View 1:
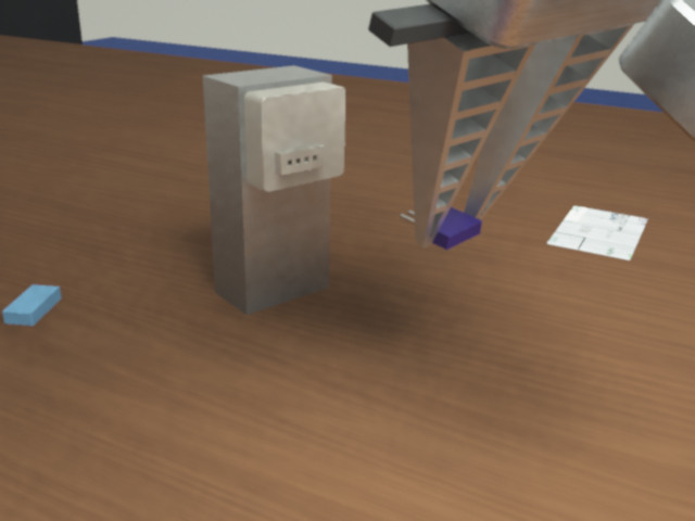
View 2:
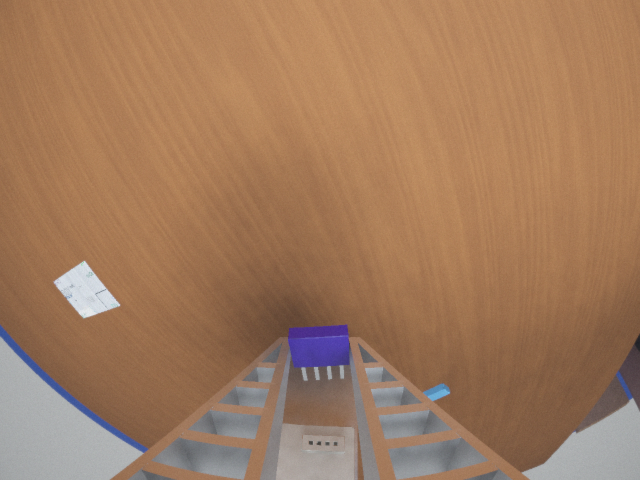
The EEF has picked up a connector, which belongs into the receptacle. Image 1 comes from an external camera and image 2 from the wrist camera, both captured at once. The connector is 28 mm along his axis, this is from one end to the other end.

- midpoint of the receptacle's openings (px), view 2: (323, 443)
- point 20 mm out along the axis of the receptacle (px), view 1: (327, 170)
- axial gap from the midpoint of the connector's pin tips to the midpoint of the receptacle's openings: 78.8 mm
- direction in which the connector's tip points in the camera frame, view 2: [0.09, 0.89, 0.44]
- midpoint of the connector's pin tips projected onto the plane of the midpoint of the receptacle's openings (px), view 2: (324, 439)
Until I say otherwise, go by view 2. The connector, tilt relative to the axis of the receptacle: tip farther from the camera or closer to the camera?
closer
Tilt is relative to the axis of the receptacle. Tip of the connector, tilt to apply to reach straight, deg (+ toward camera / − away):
-5.6°
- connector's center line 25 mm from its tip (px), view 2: (318, 337)
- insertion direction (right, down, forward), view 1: [-0.64, -0.33, 0.70]
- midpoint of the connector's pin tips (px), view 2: (323, 378)
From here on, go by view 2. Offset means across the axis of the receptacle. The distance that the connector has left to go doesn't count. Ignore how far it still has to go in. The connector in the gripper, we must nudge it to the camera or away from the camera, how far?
To the camera, 2.8 mm.
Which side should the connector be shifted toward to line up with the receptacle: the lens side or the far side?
the lens side
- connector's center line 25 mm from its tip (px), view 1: (459, 232)
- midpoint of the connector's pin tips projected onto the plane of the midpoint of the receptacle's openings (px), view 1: (302, 166)
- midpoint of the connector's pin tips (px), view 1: (413, 210)
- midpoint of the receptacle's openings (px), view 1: (302, 160)
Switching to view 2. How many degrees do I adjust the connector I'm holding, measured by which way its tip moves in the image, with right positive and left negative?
-4.3°
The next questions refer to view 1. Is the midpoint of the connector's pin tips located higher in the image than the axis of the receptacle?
no
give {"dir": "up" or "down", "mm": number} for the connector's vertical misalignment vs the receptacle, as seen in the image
{"dir": "down", "mm": 2.6}
